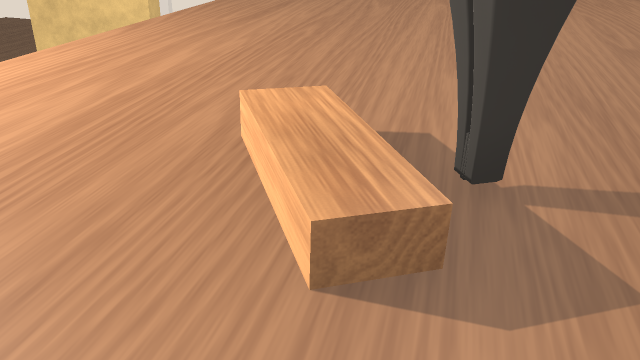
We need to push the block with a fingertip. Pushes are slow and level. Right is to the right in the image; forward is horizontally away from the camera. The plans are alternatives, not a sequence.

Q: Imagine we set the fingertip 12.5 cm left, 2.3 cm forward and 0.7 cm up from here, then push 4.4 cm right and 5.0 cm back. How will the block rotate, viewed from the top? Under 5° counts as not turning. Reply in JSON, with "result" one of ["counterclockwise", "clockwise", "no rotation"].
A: {"result": "counterclockwise"}

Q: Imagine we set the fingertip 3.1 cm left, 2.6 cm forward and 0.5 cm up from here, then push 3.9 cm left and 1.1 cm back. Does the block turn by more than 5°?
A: Yes.

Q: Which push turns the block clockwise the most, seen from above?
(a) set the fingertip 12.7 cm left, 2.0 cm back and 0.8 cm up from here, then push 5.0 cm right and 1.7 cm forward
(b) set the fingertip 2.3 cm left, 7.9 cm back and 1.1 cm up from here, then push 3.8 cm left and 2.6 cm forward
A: (b)
